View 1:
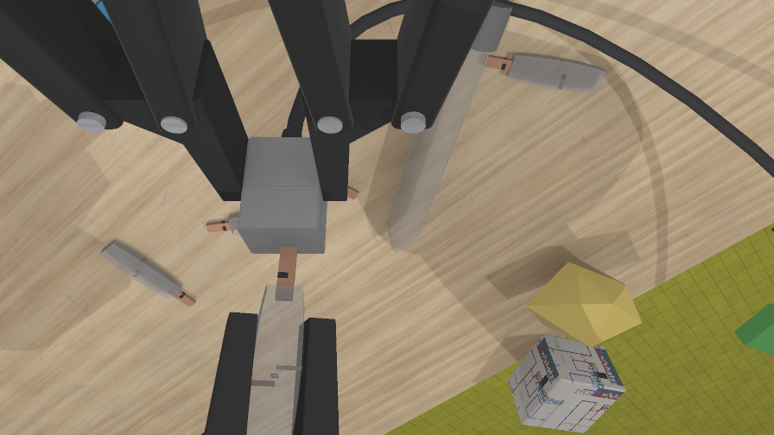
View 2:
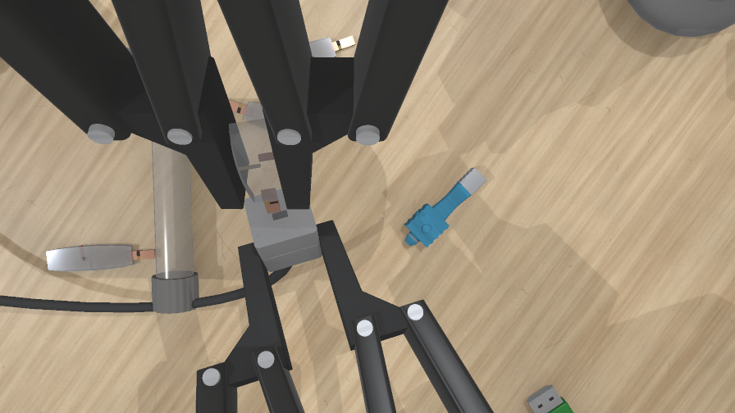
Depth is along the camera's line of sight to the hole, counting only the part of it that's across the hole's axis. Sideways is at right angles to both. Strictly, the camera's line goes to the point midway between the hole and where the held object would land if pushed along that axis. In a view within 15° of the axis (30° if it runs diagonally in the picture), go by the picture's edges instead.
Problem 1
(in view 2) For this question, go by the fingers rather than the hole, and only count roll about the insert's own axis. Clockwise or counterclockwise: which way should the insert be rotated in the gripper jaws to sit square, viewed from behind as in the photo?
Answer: Clockwise
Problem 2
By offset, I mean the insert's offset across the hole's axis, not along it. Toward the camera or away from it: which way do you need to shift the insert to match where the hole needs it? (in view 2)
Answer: Toward
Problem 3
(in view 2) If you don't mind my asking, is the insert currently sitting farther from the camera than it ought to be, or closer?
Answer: farther
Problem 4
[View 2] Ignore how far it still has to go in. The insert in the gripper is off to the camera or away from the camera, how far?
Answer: Away from the camera, 1.7 mm.
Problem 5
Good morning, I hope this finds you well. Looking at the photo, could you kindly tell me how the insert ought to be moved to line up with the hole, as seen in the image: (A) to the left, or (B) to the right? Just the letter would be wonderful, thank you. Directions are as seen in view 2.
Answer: B
